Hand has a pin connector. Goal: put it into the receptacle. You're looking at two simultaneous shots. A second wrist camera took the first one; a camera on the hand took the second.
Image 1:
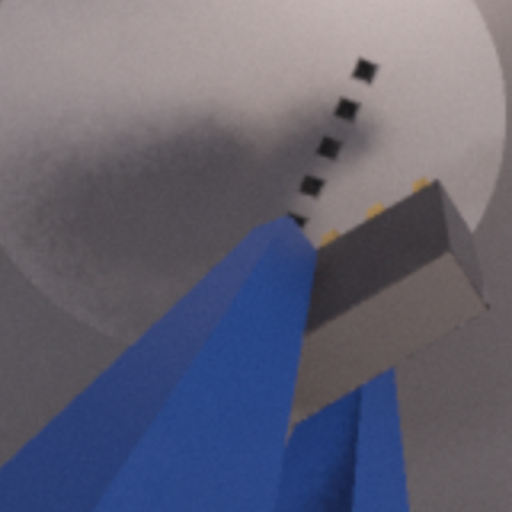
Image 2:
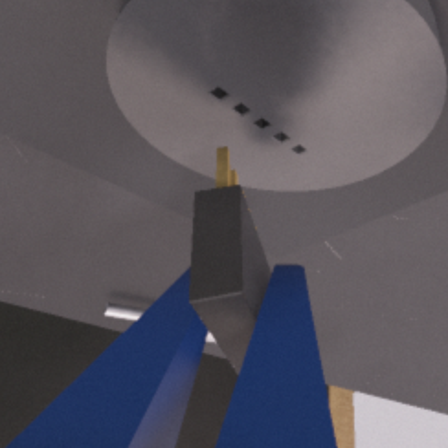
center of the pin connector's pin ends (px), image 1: (333, 238)
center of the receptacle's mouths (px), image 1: (329, 149)
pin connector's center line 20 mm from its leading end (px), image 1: (323, 296)
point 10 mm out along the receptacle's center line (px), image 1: (334, 169)
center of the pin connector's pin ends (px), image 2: (238, 193)
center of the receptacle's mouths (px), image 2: (262, 124)
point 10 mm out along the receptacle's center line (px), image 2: (259, 151)
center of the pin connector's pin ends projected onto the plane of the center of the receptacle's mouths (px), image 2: (248, 116)
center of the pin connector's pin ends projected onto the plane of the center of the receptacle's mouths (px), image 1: (319, 174)

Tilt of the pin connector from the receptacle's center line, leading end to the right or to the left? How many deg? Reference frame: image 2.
6° left

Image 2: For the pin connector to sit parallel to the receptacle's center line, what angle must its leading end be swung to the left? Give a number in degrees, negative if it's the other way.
-6

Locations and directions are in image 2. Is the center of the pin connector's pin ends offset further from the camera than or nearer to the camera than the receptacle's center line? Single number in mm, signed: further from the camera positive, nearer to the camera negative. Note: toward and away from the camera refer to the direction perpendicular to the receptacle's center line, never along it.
-3.1

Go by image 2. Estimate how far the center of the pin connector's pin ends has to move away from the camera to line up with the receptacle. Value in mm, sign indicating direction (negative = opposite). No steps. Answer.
3.1

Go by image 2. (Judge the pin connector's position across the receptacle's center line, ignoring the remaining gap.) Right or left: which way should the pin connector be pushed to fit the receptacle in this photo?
It should be pushed to the right.

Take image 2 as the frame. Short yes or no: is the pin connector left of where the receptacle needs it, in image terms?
Yes

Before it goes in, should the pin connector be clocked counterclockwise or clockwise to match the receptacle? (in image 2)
counterclockwise

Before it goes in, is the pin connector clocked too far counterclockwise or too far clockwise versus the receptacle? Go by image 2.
clockwise

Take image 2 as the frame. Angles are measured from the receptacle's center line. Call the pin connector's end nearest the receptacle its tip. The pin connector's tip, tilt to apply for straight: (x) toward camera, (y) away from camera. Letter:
x

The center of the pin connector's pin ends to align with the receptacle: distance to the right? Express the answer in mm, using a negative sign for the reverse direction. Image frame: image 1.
2.7

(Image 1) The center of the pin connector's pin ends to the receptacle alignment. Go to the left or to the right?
right
